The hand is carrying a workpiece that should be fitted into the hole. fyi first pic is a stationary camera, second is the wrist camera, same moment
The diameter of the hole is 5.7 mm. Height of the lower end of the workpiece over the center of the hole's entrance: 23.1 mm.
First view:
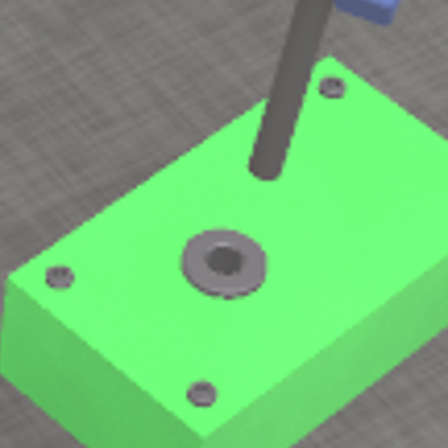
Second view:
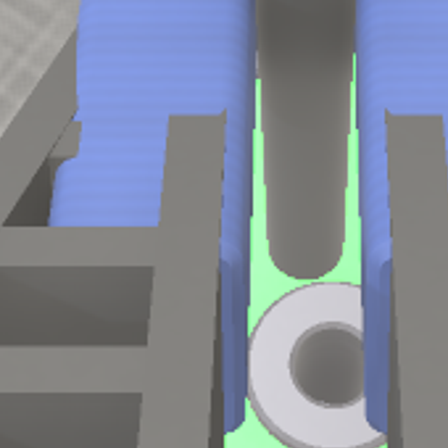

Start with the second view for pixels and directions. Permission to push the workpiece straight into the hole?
Not yet. Tilt the workpiece's tail end 2° right and 3° to the far side, pivoting on its bottom. Move the workpiece 3 mm right and 1 mm to the near side. Then slide it straight in.
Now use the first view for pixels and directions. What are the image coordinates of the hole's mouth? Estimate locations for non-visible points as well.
[225, 258]
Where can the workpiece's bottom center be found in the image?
[264, 168]
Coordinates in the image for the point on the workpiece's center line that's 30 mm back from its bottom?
[309, 19]
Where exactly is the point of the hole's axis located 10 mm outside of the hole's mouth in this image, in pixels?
[234, 215]
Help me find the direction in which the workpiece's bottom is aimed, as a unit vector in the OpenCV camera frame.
[-0.10, 0.64, 0.76]
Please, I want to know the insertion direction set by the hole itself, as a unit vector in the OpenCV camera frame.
[-0.04, 0.62, 0.78]
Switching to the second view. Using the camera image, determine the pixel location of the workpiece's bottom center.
[305, 242]
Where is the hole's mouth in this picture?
[333, 364]
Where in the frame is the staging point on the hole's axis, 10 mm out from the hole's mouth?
[342, 323]
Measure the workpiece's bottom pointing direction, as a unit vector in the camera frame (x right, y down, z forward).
[0.00, 0.44, 0.90]
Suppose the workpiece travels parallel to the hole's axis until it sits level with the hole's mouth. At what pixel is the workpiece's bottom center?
[290, 347]
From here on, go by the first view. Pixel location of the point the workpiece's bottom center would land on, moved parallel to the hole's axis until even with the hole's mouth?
[242, 271]
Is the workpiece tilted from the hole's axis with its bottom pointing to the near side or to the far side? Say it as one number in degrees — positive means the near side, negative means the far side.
2
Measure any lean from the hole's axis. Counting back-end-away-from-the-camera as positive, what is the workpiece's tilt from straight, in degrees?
2 degrees
